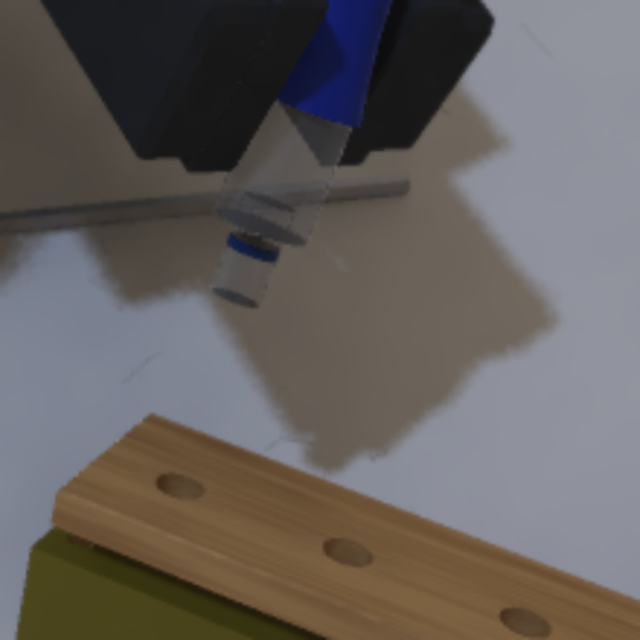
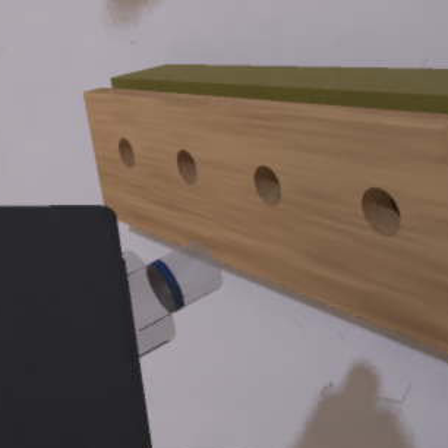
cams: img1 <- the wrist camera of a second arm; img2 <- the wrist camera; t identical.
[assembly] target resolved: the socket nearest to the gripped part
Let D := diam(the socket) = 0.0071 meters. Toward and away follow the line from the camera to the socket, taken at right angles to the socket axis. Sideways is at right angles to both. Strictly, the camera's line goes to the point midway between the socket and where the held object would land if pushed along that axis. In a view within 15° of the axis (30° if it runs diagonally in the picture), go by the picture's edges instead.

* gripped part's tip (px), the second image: (207, 263)
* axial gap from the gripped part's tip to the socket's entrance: 2.77 cm
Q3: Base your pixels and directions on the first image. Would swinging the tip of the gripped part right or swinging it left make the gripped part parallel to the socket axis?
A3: right
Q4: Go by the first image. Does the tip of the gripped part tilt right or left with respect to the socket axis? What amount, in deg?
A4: left, 6°
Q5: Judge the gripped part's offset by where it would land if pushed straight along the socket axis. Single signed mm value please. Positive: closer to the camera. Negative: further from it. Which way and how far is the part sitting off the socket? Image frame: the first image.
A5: 1.2
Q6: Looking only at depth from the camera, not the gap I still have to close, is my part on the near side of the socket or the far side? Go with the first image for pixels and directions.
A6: It's on the near side.
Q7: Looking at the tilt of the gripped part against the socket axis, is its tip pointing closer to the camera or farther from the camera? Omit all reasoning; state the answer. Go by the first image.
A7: closer
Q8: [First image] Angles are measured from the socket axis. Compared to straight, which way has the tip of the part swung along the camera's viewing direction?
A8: Toward the camera
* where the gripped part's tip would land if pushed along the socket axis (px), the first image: (187, 492)
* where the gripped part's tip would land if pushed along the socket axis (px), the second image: (371, 204)
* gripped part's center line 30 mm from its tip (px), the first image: (327, 41)
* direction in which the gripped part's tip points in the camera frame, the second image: [0.88, -0.37, 0.29]
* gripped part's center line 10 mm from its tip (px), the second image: (140, 299)
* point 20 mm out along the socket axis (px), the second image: (264, 254)
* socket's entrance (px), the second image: (380, 212)
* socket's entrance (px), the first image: (179, 486)
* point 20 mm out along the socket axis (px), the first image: (212, 350)
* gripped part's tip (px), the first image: (235, 297)
